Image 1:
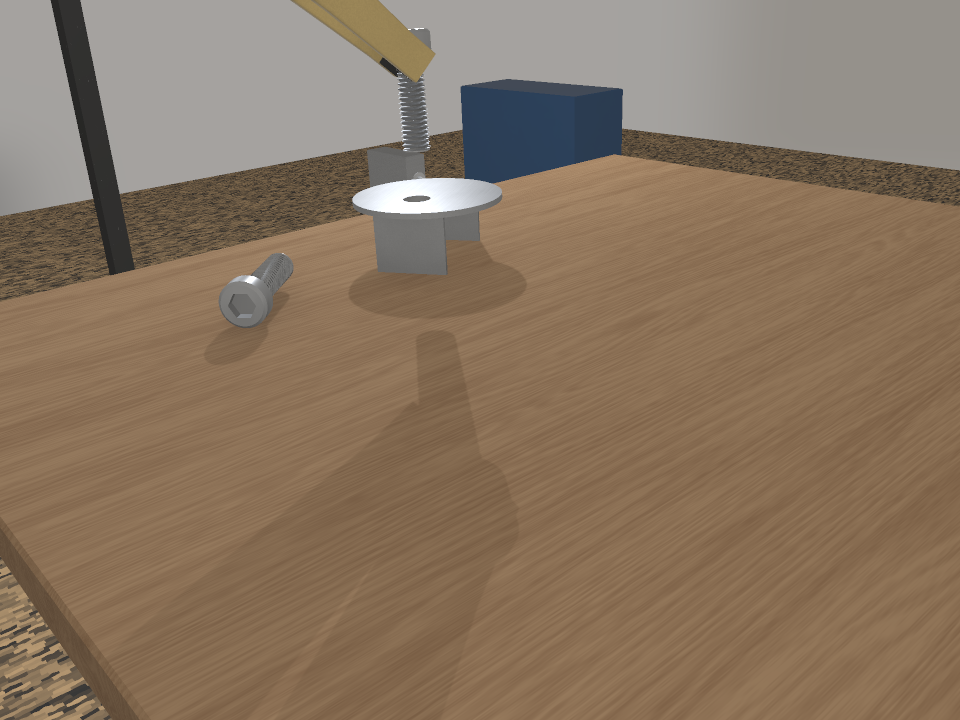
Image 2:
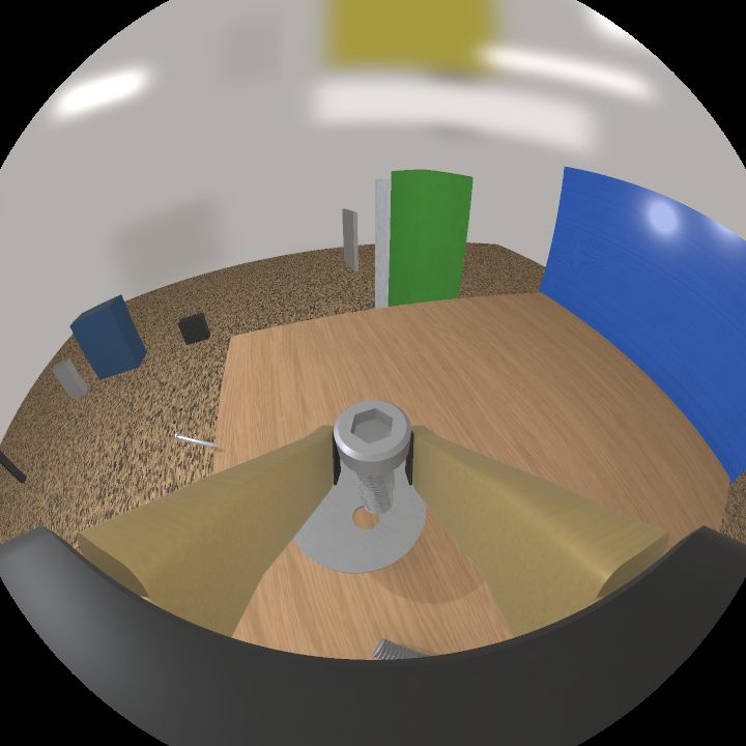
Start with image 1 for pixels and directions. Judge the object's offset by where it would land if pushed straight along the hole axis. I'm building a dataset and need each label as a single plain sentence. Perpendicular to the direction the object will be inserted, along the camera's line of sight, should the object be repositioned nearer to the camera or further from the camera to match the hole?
It should be repositioned further from the camera.
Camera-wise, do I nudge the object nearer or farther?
farther
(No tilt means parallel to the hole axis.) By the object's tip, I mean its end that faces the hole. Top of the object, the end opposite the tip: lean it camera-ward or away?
Camera-ward
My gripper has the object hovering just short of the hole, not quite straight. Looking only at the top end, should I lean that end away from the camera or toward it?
Toward the camera.
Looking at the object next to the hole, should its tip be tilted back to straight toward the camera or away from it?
Its tip should be tilted back away from the camera.
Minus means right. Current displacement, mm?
-2 mm
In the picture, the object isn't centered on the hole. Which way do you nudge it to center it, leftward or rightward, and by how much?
Leftward, 2 mm
